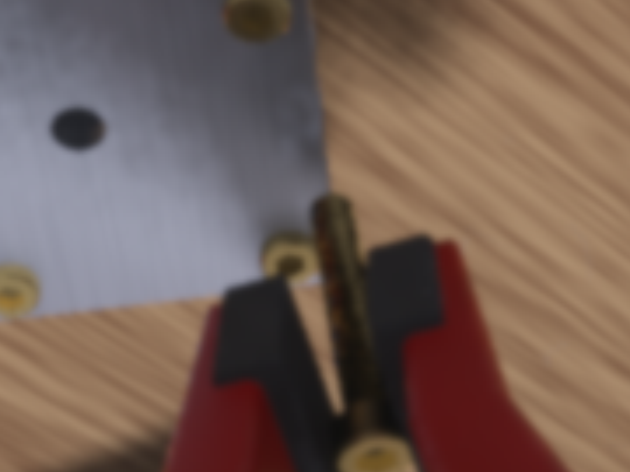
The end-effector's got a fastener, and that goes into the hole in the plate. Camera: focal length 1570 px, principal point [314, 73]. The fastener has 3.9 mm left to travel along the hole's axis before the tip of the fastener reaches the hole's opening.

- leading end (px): [330, 207]
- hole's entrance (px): [78, 129]
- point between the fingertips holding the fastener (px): [360, 361]
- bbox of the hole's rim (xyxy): [49, 107, 106, 151]
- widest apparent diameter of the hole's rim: 57 px
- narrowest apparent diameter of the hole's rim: 44 px
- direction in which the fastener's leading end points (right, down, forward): [-0.12, -0.66, 0.74]
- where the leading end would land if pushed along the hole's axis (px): [328, 184]

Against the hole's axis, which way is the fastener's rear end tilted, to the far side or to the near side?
far side

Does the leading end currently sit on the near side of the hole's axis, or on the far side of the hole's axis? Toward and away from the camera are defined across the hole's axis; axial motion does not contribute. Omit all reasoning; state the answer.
far side

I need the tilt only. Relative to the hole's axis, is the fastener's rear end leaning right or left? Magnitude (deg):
right, 3°

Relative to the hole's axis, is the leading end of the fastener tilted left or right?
left
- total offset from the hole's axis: 28 mm
